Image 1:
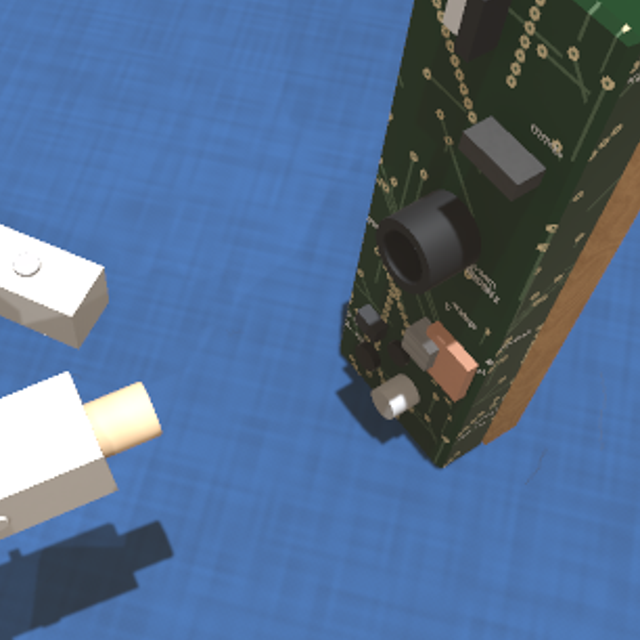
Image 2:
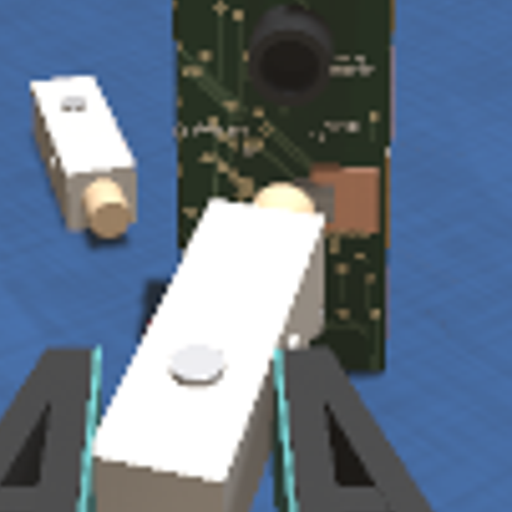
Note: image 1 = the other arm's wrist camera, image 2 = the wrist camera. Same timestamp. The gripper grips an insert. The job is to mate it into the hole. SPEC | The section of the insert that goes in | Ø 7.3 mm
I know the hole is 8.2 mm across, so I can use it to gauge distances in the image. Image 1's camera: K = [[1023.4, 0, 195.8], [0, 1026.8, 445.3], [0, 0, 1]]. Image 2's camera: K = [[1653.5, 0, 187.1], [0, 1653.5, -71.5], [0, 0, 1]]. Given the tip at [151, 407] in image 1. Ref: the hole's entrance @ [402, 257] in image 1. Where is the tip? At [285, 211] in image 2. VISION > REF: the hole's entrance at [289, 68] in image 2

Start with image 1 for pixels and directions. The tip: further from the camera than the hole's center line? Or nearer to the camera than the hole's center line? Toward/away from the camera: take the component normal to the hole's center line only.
nearer
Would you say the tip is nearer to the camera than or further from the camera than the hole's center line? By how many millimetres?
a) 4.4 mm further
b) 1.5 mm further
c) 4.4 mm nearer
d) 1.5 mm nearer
d
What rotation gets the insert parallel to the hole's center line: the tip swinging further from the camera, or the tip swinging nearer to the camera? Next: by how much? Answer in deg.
further, 10°
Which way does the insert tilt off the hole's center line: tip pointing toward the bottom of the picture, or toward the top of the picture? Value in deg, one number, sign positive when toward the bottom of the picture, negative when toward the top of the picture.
7
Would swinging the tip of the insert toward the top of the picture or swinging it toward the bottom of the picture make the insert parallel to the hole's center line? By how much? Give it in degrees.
up, 7°
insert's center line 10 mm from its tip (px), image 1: [78, 438]
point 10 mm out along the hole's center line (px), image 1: [343, 290]
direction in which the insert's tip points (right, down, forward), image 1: [0.92, -0.38, 0.07]
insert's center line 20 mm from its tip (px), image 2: [239, 320]
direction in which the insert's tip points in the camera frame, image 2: [0.29, -0.41, 0.87]
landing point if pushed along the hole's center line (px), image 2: [299, 61]
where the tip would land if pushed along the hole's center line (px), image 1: [409, 259]
